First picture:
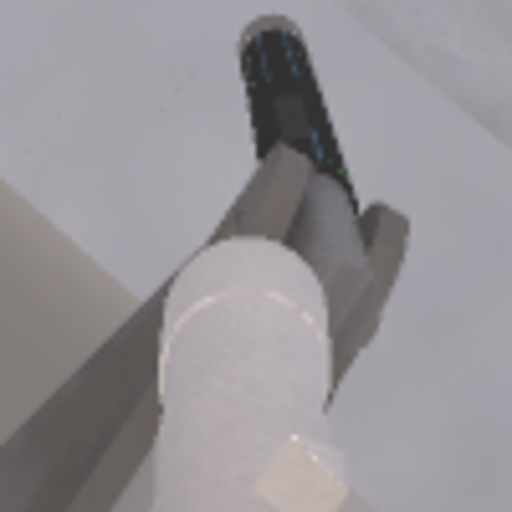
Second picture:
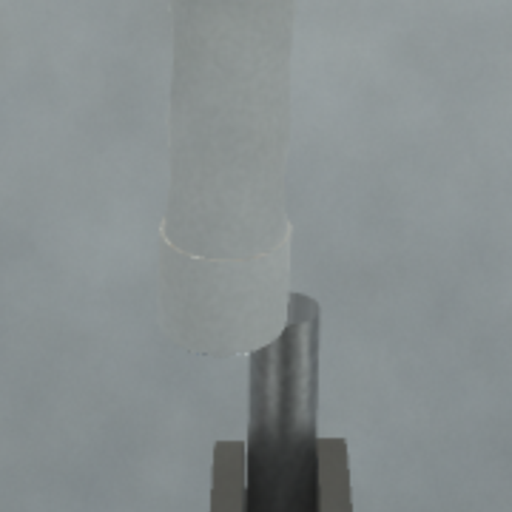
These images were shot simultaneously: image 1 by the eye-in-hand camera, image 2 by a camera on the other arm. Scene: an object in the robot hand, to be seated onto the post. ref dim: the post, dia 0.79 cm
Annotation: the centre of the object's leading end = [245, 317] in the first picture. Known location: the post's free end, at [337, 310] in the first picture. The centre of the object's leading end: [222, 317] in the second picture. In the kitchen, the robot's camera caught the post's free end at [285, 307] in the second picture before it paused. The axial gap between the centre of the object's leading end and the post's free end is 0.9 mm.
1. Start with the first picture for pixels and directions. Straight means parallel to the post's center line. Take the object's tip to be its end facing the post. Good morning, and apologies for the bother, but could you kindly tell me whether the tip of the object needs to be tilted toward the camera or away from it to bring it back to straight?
Away

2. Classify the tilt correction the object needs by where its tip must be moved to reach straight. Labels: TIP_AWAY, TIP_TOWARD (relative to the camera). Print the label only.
TIP_AWAY

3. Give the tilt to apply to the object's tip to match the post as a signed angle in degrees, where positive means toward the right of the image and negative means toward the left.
-4°

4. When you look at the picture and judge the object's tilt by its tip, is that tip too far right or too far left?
The tip is too far right.

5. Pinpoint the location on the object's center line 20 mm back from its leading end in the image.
[243, 431]

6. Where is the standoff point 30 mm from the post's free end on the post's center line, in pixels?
[371, 444]

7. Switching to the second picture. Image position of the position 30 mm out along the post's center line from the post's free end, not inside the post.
[291, 46]

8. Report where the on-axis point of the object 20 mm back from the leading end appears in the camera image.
[228, 145]

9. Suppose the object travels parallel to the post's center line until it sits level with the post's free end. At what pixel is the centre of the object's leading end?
[222, 325]

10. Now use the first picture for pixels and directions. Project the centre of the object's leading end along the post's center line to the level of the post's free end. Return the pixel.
[245, 313]

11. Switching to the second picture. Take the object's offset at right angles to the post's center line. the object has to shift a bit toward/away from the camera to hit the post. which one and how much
away, 4.1 mm

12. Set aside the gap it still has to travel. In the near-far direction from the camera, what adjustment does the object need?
Move it farther from the camera.
